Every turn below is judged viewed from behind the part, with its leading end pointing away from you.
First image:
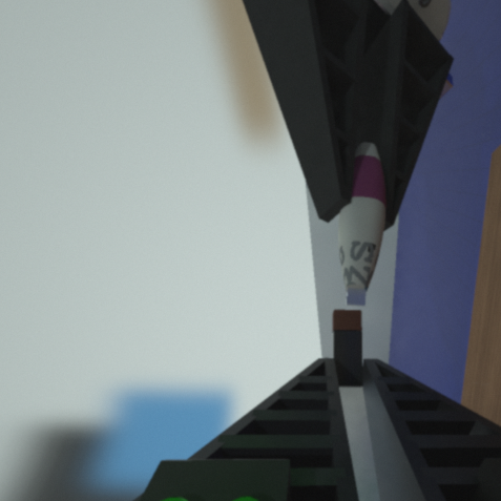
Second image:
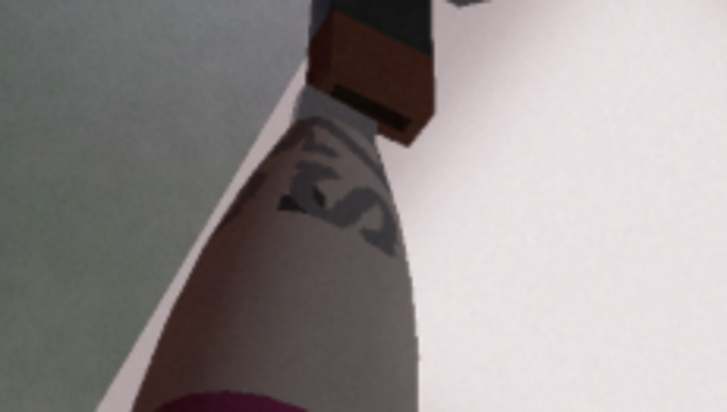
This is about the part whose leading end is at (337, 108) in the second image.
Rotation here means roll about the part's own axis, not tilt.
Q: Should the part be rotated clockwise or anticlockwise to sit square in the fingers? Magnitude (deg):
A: anticlockwise, 32°
